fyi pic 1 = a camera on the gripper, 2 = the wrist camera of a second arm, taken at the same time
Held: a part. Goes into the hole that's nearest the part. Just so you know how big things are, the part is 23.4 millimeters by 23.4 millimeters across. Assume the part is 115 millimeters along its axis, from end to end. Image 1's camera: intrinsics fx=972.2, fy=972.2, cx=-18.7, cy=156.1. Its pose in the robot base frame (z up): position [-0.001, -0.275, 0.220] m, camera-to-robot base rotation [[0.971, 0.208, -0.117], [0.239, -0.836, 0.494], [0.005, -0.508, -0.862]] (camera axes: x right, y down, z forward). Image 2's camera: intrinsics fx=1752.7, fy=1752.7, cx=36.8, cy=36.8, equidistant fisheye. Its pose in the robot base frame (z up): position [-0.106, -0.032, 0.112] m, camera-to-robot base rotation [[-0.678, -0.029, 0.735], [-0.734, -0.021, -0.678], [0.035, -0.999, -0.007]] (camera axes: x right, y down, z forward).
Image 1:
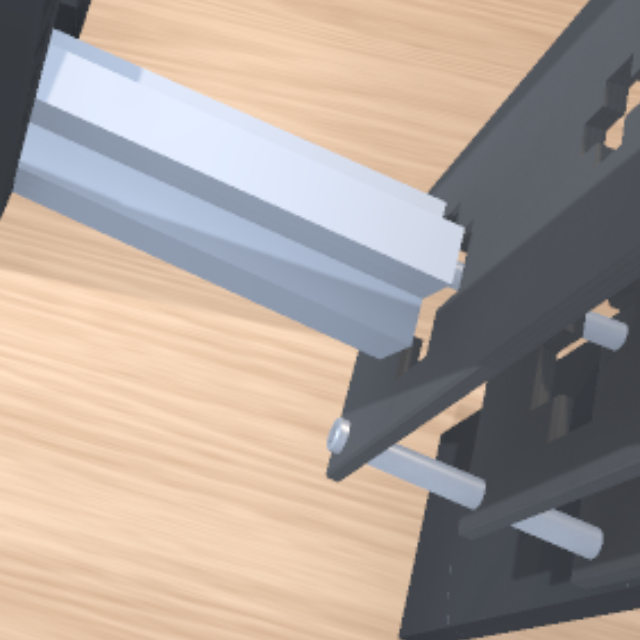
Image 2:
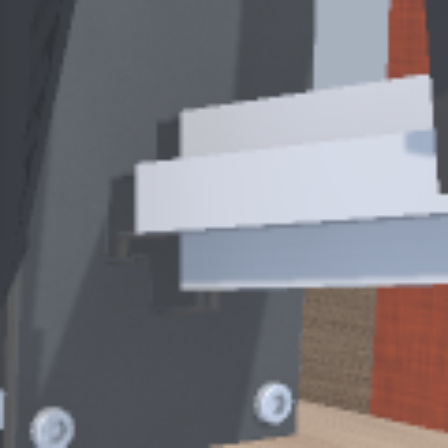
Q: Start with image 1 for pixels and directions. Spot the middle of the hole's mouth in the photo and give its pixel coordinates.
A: (428, 290)
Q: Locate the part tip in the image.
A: (413, 280)
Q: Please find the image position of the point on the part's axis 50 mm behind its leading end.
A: (98, 139)
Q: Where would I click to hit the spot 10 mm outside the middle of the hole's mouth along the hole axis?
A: (361, 264)
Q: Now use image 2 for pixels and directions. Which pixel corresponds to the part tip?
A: (207, 201)
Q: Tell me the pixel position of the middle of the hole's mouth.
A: (187, 218)
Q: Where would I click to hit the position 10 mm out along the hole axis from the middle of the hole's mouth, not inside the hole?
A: (234, 226)
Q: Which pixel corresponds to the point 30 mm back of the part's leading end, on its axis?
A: (364, 187)
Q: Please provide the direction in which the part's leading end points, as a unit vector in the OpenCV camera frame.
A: [-0.55, 0.13, 0.83]
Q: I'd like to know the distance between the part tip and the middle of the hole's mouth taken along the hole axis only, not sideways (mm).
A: 3.0 mm
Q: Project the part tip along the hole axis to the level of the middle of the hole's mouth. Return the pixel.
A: (193, 198)
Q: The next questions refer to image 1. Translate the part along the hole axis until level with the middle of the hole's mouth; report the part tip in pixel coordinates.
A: (434, 288)
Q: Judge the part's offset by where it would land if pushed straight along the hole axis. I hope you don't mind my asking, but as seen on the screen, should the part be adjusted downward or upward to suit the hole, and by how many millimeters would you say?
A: Downward, 0.6 mm
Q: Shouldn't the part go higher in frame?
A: No
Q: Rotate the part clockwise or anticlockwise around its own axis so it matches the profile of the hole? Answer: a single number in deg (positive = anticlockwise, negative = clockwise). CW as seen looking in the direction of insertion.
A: 4
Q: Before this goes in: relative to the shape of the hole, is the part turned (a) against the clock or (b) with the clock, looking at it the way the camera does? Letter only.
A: b
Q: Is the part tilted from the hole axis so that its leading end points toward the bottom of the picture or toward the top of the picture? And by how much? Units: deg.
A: Down, 3°
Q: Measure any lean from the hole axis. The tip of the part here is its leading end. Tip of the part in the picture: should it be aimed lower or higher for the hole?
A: higher
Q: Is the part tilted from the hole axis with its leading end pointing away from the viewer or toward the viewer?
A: Away
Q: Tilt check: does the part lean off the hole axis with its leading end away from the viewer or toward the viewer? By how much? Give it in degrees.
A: Away, 8°
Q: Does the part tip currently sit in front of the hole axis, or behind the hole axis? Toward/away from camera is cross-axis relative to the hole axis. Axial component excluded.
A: In front
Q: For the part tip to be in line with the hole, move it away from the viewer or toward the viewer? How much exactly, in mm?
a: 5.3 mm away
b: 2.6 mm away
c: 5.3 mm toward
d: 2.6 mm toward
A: b
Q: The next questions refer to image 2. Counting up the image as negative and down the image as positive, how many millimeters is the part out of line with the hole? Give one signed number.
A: -2.6 mm
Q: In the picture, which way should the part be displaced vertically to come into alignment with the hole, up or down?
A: Down
